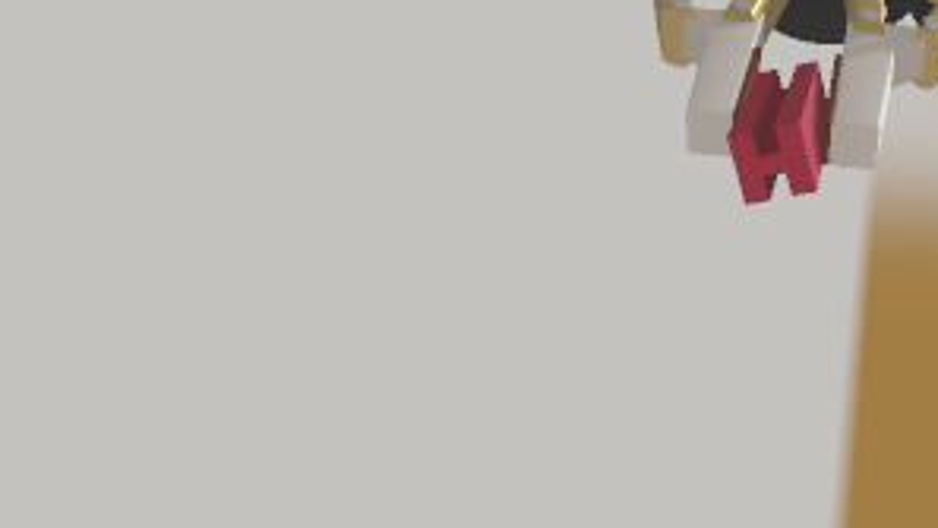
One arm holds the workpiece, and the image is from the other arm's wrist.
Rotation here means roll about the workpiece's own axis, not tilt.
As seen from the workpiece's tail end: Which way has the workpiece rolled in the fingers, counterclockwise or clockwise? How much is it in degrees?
clockwise, 17 degrees

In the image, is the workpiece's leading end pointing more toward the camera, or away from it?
toward

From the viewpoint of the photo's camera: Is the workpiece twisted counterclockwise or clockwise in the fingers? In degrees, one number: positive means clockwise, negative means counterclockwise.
-17
